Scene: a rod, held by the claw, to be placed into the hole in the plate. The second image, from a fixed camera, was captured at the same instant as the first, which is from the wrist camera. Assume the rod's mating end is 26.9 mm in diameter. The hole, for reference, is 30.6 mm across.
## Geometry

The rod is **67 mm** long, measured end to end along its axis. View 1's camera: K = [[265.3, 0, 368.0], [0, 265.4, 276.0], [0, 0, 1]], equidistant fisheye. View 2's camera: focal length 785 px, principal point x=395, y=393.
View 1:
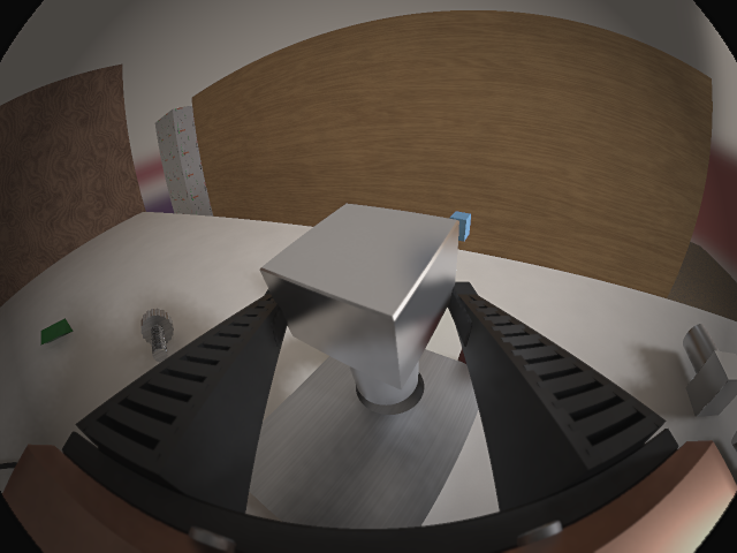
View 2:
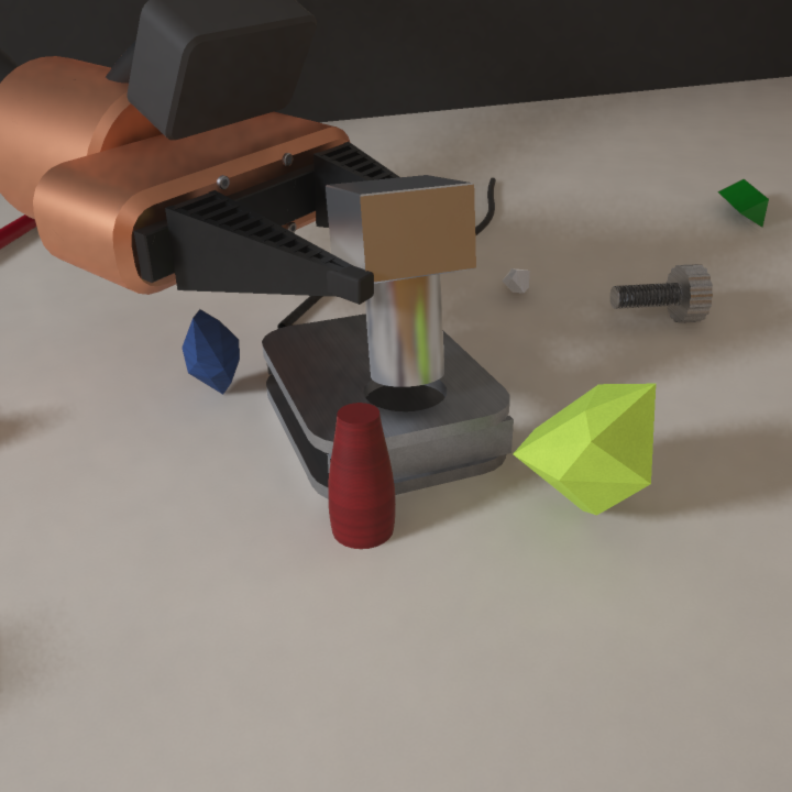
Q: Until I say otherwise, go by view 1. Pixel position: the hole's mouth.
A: x=389, y=385
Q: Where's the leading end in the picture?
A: x=386, y=376
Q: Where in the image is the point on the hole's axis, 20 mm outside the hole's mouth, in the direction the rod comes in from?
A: x=389, y=356
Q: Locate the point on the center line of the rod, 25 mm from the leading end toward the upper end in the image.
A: x=380, y=343
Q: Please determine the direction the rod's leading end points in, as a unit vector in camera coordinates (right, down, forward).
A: [0.14, 0.77, 0.62]
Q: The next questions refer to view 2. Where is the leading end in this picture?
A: x=407, y=373
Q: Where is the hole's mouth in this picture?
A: x=405, y=390
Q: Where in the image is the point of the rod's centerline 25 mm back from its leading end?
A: x=403, y=306
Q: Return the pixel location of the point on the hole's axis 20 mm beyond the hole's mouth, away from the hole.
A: x=405, y=341
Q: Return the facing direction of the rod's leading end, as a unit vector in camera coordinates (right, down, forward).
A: [0.06, 0.93, 0.35]
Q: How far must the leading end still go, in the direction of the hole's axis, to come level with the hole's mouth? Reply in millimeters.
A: 6.4 mm
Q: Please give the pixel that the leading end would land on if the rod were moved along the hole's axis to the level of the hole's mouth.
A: x=407, y=389
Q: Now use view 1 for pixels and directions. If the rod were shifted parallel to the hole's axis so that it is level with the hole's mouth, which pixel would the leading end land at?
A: x=386, y=385
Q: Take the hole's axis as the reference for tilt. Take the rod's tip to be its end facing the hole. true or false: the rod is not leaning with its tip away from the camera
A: false
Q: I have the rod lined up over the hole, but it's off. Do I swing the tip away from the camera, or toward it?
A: Toward the camera.
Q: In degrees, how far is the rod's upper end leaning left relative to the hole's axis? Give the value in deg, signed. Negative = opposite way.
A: 4
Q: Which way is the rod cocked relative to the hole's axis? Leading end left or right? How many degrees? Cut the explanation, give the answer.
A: 4° right
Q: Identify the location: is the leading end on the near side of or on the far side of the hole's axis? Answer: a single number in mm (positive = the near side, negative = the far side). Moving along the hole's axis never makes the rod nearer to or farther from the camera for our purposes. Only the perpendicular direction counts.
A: 0.0
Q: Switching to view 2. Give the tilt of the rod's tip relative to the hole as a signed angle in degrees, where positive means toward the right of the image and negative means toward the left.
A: +3°
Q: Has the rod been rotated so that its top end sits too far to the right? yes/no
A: no
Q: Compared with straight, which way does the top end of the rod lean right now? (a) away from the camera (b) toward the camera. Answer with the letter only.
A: a
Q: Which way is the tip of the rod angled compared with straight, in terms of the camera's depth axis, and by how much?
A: Toward the camera, 8°
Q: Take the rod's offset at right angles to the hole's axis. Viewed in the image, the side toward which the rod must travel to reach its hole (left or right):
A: Left
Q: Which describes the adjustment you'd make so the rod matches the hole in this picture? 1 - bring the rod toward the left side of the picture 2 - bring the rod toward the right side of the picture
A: 1
